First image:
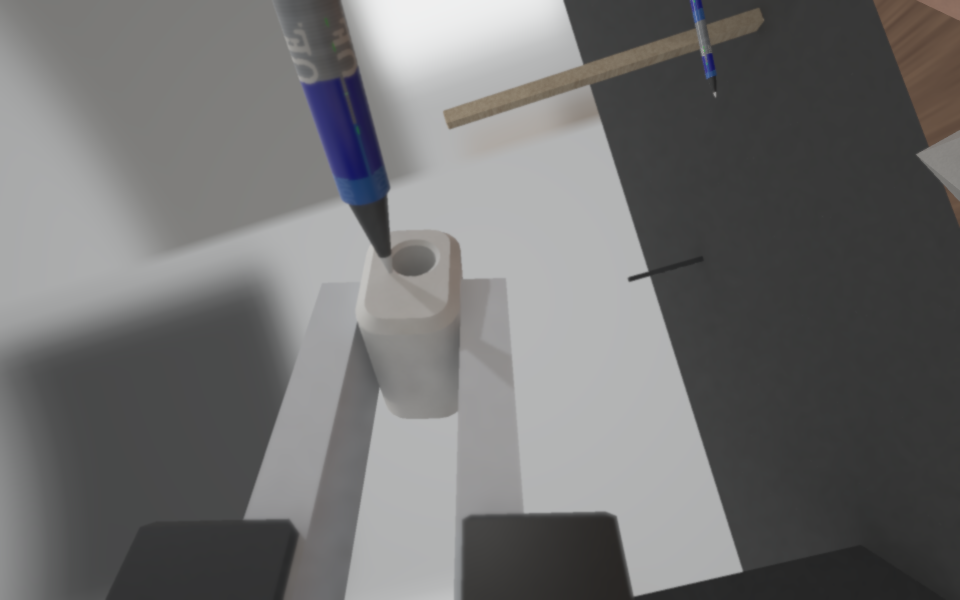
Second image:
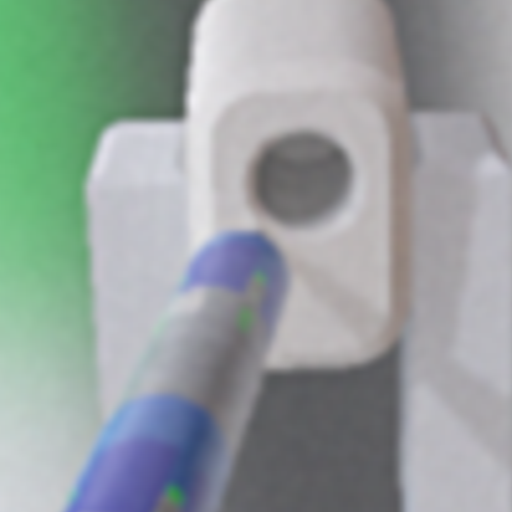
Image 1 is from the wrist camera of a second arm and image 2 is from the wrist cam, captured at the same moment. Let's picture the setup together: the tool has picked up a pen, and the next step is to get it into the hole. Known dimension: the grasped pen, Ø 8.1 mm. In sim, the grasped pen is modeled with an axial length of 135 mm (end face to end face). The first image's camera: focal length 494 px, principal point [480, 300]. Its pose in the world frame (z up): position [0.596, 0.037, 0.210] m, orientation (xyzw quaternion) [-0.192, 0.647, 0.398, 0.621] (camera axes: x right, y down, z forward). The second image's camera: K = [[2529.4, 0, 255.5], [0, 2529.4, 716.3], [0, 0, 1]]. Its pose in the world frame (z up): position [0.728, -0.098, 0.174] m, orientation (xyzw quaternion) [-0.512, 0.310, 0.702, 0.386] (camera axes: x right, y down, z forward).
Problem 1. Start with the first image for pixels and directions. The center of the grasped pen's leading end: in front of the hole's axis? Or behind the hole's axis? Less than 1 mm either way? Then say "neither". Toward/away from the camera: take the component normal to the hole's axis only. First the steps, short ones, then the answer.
The first image: leading end at [390, 272], hole at [413, 257]
The second image: leading end at [259, 233], hole at [305, 184]
Let g be the gap along the axis, d the offset away from the first image's camera, and s the offset to the right in the first image
s ≈ -4.7 mm
In the first image it looks -2.0 mm out along the axis: 0.73 g + 0.69 d + 0.02 s = -2.0
In the second image it looks 3.8 mm out along the axis: 0.3 g - 0.93 d - 0.21 s = 3.8
Solving: g = 0.2 mm, d = -3.0 mm
Answer: in front
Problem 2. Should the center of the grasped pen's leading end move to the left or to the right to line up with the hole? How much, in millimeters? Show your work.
Leading end at [390, 272], hole at [413, 257]
Gap along the axis ≈ 0.2 mm
Pushed straight in, it lands at [390, 273]
Its miss has a component of 25.4 px to the left
Scale that way ≈ 5.39 px/mm
Offset = 25.4 / 5.39 = 4.7 mm
Answer: right, 4.7 mm
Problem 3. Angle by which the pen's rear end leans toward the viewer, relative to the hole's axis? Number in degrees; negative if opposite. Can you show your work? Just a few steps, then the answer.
If it were straight, the pen would be seen about 46° from end-on
It's seen about 53° from end-on
Its rear end leans 53 - 46 = 7° away from the viewer, so its leading end points toward the viewer
Answer: -7
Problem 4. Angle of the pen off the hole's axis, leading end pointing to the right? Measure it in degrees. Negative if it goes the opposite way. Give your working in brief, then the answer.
Leading end at [390, 272]
30 mm back along its center line: [341, 112]
If it were straight, that would be at [355, 121]
The difference has a component of 12.6 px to the left
At about 7.21 px/mm, that's 12.6 / 7.21 = 1.7 mm
Its rear end leans asin(1.7 / 30) = 3° that way, so its leading end points to the right
Answer: 3
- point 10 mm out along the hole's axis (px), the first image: [405, 216]
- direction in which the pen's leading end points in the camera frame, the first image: [0.11, 0.73, 0.68]
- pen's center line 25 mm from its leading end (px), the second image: [228, 306]
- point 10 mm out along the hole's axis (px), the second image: [306, 223]
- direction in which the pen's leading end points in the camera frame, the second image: [0.09, -0.39, 0.92]
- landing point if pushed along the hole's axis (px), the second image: [259, 232]
